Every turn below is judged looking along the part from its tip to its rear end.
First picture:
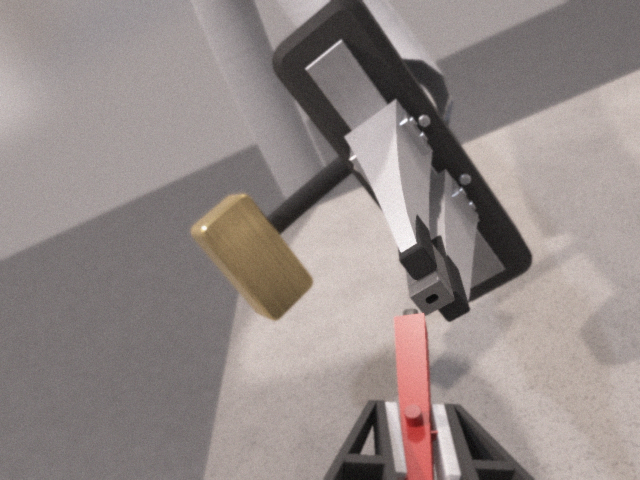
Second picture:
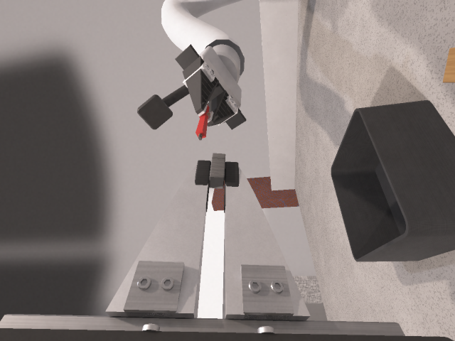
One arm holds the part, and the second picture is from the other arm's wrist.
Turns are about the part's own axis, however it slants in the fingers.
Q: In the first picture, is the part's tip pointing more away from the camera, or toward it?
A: away

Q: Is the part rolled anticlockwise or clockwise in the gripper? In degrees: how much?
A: 17.0° clockwise
